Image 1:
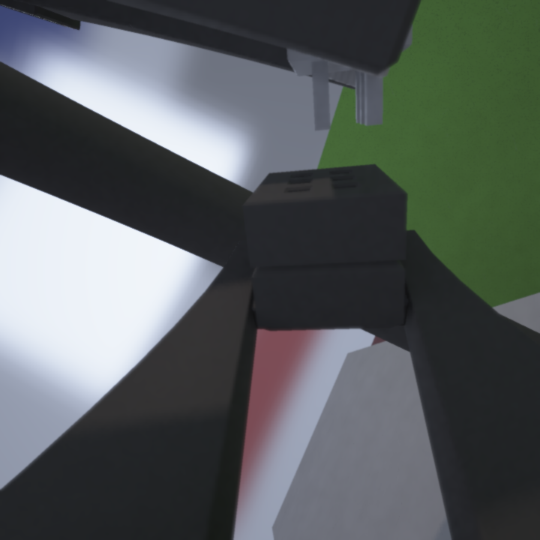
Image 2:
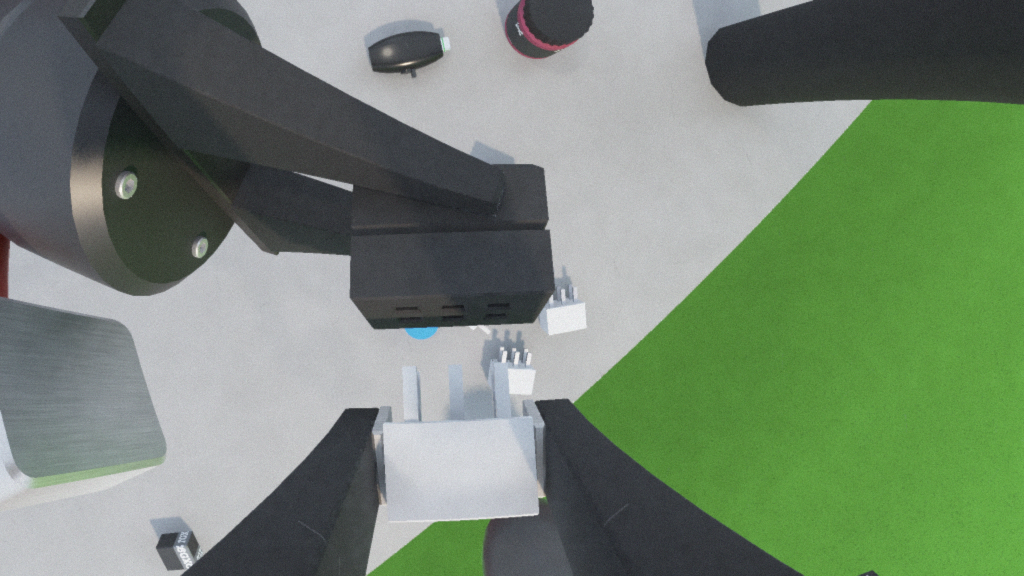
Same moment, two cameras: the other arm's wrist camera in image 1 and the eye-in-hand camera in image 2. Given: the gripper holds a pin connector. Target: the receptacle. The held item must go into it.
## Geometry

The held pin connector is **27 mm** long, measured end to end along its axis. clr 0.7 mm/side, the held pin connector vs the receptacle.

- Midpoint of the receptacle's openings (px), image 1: (321, 179)
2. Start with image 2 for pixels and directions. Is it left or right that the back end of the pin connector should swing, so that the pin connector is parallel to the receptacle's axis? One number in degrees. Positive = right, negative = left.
0
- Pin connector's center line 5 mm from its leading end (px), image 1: (343, 95)
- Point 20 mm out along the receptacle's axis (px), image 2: (458, 426)
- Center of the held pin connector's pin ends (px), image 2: (455, 368)
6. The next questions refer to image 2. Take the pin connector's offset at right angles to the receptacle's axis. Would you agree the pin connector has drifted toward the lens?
No
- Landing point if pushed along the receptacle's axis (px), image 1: (346, 177)
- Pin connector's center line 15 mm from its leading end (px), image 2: (459, 450)
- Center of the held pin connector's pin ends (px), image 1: (344, 125)
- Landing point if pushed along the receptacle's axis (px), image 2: (453, 319)
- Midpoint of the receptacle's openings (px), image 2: (453, 313)
